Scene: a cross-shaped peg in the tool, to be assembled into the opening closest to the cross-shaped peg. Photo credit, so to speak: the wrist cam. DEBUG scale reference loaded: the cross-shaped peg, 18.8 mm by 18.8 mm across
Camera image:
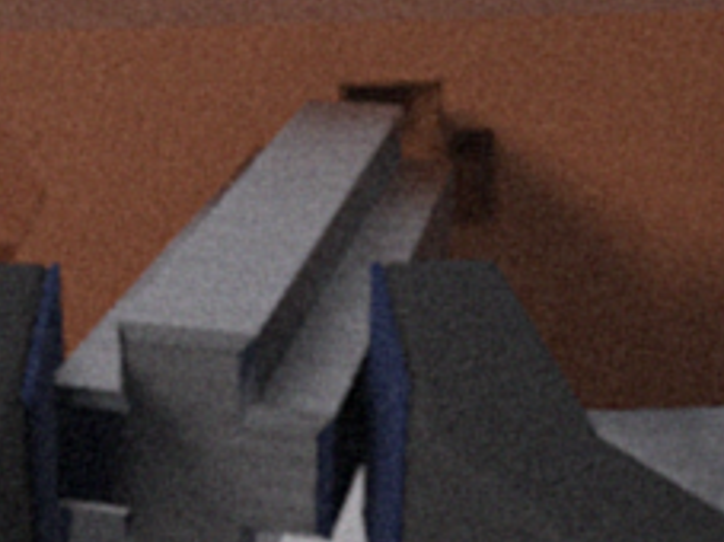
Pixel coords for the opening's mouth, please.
(395,183)
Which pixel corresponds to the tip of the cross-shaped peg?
(354,196)
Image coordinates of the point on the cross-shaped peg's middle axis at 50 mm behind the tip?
(210,427)
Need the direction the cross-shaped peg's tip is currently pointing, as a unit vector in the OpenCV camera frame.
[0.27, -0.36, 0.90]
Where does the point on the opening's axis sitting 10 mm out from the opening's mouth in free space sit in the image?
(406,216)
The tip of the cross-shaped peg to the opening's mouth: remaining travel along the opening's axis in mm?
7.3 mm
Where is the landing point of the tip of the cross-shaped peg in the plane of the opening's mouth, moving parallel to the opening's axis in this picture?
(348,173)
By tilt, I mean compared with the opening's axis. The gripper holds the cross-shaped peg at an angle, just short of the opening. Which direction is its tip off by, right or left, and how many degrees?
Right, 15.1 degrees
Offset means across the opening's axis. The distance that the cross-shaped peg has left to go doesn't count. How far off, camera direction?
2.4 mm too close to the camera.
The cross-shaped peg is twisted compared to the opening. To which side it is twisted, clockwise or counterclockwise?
Clockwise
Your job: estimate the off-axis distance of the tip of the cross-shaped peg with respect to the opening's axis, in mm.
4.8 mm
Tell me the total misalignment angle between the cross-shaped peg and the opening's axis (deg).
15.8°
